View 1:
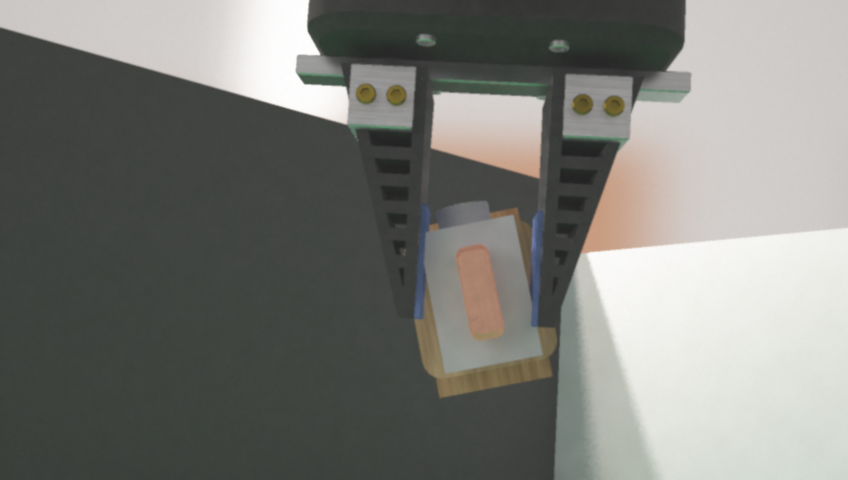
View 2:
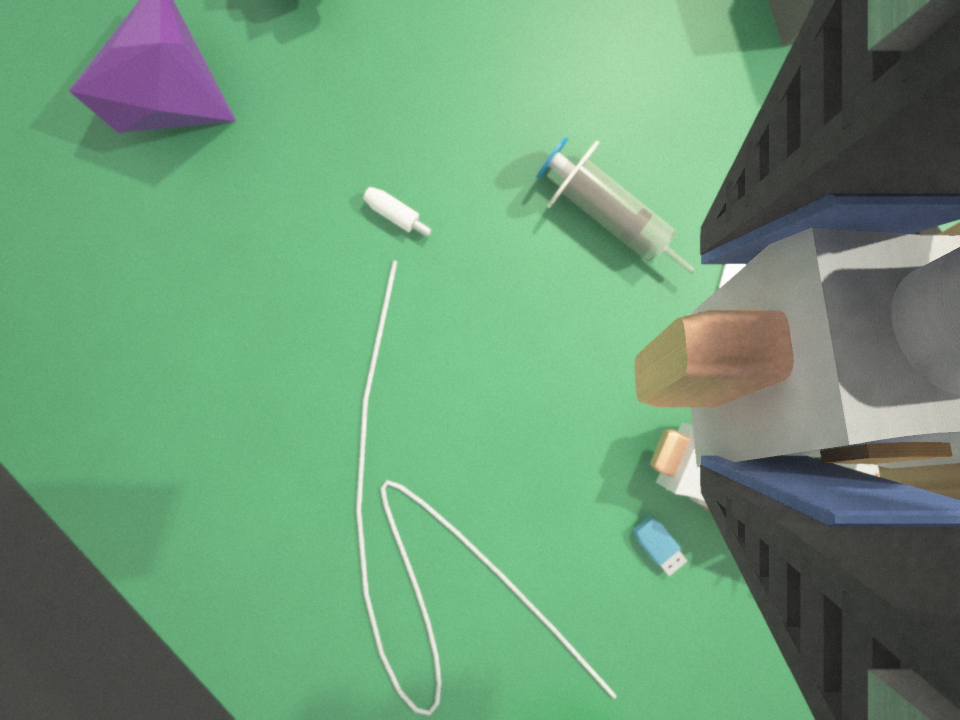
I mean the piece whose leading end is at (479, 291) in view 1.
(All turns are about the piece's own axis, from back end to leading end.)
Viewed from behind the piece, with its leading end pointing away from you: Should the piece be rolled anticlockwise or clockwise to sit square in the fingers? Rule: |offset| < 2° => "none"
Anticlockwise
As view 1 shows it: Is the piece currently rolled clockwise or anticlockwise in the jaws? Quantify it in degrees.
Anticlockwise, 14.8°
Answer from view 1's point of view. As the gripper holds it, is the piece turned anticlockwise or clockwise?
Anticlockwise
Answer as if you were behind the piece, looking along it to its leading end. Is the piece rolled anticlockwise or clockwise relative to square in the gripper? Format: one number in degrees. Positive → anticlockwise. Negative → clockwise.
-14.8
